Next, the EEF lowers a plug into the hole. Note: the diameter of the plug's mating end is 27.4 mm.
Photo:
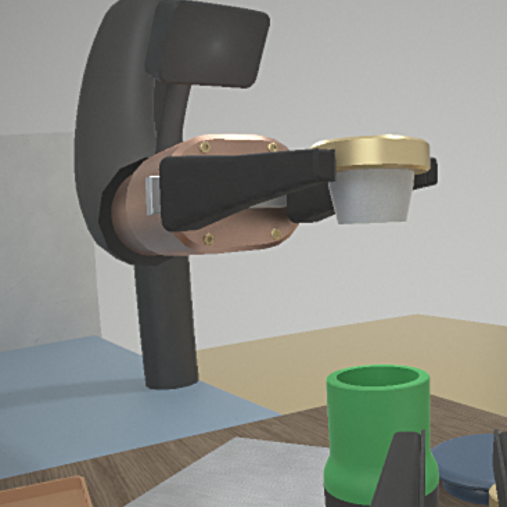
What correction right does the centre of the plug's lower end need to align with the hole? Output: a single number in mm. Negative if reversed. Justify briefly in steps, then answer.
Leading end at (372, 222), hole at (377, 375)
Gap along the axis ≈ 50.7 mm
Pushed straight in, it lands at (375, 375)
Its miss has a component of 2.4 px left
Scale that way ≈ 2.97 px/mm
Offset = 2.4 / 2.97 = 0.8 mm
So: 0.8
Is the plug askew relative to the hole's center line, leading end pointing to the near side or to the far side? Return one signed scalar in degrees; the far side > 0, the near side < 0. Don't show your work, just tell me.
0
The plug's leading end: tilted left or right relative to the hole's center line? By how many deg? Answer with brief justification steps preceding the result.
Leading end at (372, 222)
20 mm back along its center line: (370, 162)
If it were straight, that would be at (371, 161)
The difference has a component of 1.4 px left
At about 3.11 px/mm, that's 1.4 / 3.11 = 0.5 mm
Its top leans asin(0.5 / 20) = 1° that way, so its leading end points right
So: right, 1 deg
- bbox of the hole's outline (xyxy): [336, 366, 419, 386]
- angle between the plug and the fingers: 90 deg
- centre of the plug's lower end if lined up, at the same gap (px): (374, 222)
